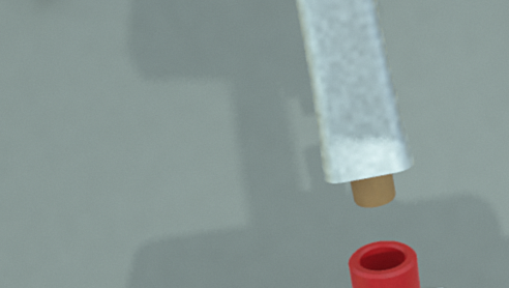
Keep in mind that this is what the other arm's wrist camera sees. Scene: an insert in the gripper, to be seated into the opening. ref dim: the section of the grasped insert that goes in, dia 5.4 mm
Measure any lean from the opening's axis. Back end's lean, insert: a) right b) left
b

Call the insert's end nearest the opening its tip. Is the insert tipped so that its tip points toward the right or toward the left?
Its tip points toward the right.

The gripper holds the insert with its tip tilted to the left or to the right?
The tip is tilted to the right.
